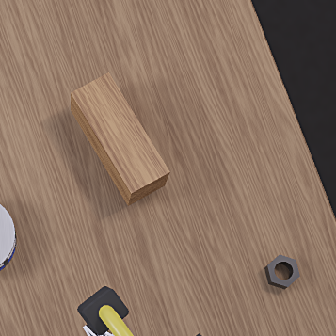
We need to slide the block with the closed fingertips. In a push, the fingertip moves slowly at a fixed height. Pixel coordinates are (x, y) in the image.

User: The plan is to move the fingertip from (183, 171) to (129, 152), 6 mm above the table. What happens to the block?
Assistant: It slides, and turns clockwise by about 10° (seen from above).
